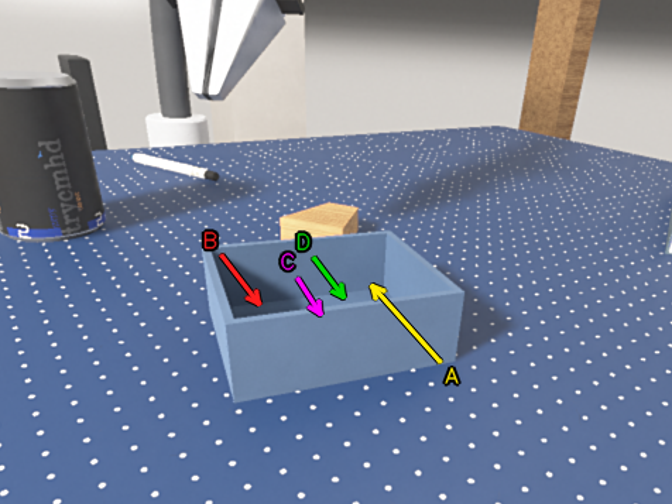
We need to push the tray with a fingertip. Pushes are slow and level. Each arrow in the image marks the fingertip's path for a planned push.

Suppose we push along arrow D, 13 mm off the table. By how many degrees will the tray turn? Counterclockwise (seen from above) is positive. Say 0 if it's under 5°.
-15
